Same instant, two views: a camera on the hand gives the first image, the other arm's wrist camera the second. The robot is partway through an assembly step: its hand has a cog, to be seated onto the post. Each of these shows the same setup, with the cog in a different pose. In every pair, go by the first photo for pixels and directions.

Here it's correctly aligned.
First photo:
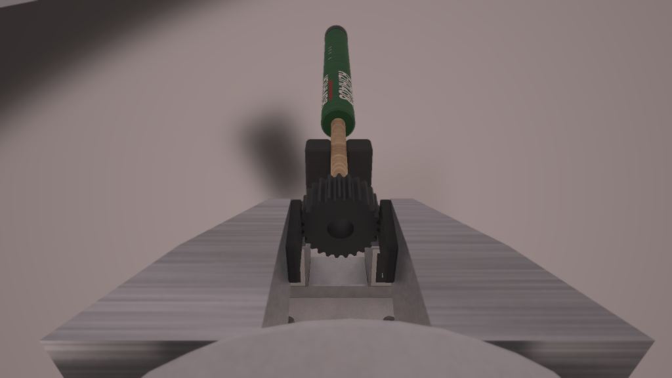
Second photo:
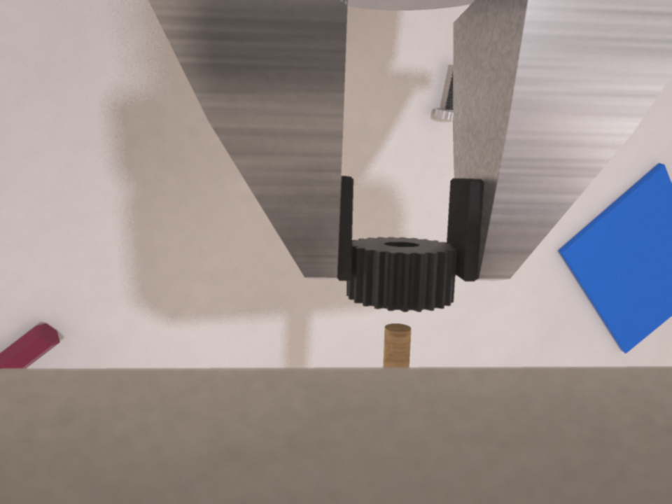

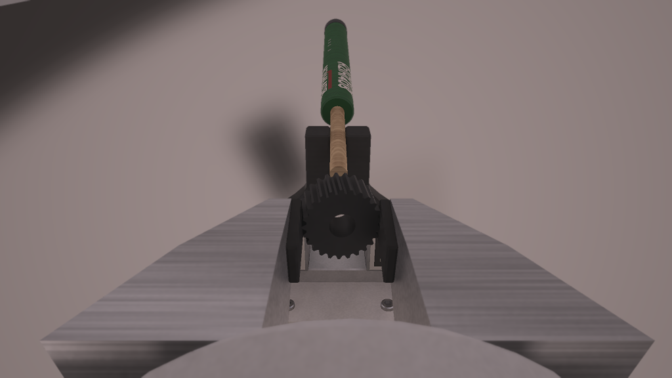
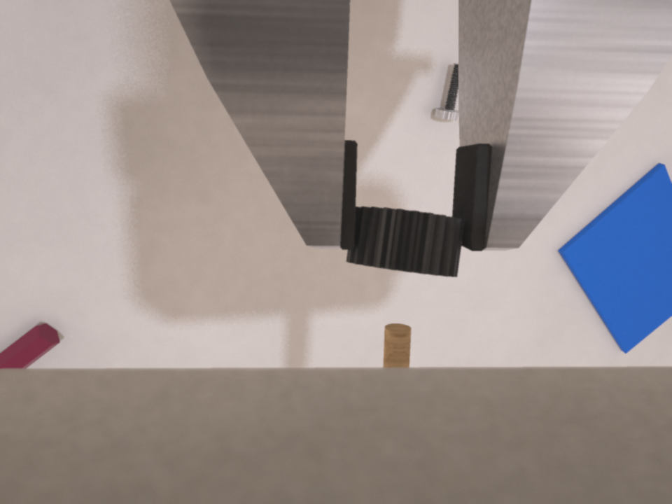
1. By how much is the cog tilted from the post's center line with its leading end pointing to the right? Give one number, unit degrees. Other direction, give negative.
-7

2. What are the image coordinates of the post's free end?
(338, 173)

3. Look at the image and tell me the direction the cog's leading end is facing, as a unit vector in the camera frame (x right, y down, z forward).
[-0.12, -0.45, 0.88]

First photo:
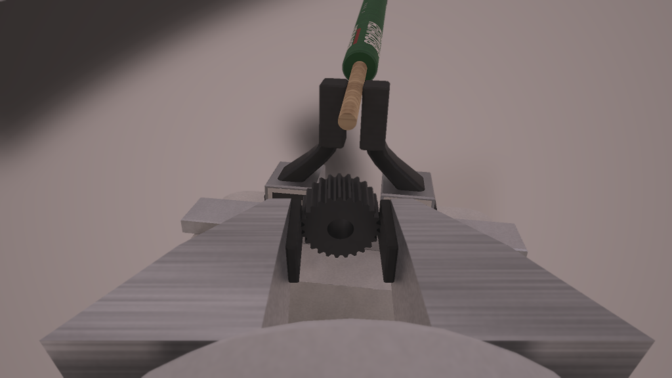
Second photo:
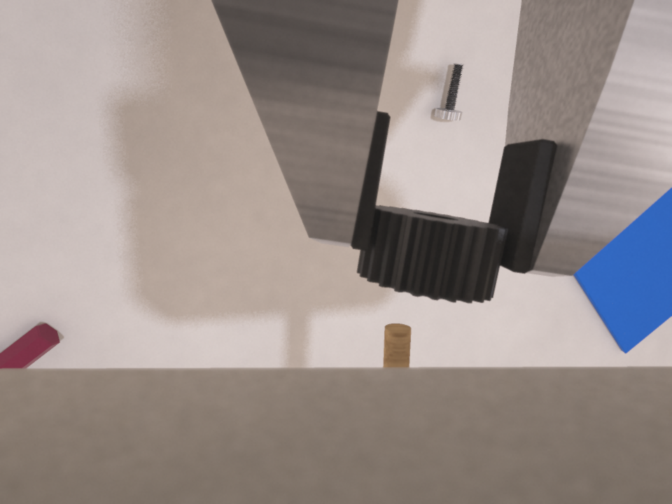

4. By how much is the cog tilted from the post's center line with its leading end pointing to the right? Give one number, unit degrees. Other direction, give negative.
-7

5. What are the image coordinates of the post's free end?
(347, 121)

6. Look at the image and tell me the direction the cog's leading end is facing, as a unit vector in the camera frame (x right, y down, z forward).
[0.00, -0.59, 0.81]
